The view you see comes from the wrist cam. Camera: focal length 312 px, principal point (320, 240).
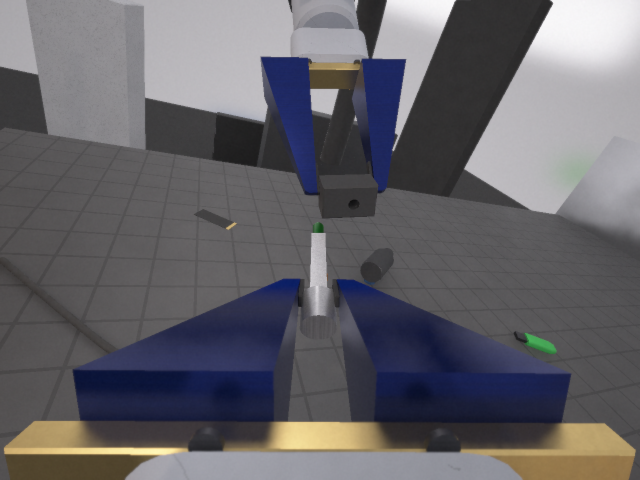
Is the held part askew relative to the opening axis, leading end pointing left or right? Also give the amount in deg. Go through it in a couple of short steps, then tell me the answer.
Leading end at (318, 224)
50 mm back along its center line: (318, 285)
If it were straight, that would be at (331, 279)
The difference has a component of 14.2 px left
At about 2.24 px/mm, that's 14.2 / 2.24 = 6.3 mm
Its rear end leans asin(6.3 / 50) = 7° that way, so its leading end points right
Answer: Right, 7°
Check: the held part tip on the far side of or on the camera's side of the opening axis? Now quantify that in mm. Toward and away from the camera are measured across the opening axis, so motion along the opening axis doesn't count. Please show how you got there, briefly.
Leading end at (318, 224), opening at (353, 204)
Gap along the axis ≈ 6.3 mm
Pushed straight in, it lands at (317, 219)
Its miss has a component of 1.2 px away from the camera
Scale that way ≈ 1.49 px/mm
Offset = 1.2 / 1.49 = 0.8 mm
Answer: Far side, 0.8 mm
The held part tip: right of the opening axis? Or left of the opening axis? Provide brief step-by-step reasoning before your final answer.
Leading end at (318, 224), opening at (353, 204)
Gap along the axis ≈ 6.3 mm
Pushed straight in, it lands at (317, 219)
Its miss has a component of 39.6 px left
Scale that way ≈ 1.7 px/mm
Offset = 39.6 / 1.7 = 23.3 mm
Answer: Left
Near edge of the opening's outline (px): (352, 200)
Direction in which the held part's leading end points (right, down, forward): [-0.01, -0.58, 0.81]
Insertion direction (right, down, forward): [-0.12, -0.53, 0.84]
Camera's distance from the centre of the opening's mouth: 18.6 cm
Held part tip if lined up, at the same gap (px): (356, 209)
